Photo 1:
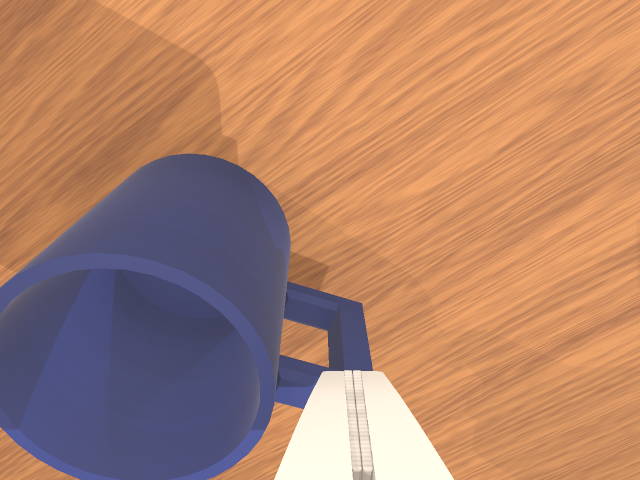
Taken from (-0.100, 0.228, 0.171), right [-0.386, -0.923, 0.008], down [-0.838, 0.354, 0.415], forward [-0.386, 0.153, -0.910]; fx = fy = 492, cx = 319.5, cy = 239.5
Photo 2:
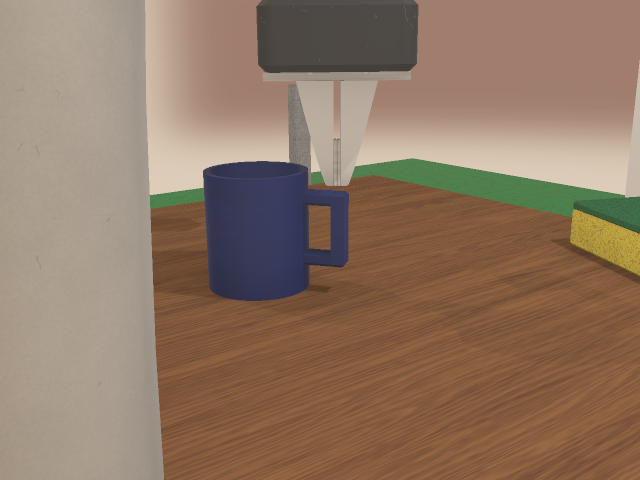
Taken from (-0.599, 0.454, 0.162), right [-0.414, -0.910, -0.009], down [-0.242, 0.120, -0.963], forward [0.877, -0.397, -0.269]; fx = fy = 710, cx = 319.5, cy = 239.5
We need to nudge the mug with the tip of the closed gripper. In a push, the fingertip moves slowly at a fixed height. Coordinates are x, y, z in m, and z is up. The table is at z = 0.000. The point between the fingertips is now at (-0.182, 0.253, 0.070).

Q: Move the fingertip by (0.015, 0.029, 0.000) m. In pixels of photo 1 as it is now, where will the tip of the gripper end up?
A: (225, 368)

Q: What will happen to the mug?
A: It slides along with almost no turn.

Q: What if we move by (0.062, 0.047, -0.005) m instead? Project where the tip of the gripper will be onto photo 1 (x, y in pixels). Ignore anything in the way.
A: (66, 231)
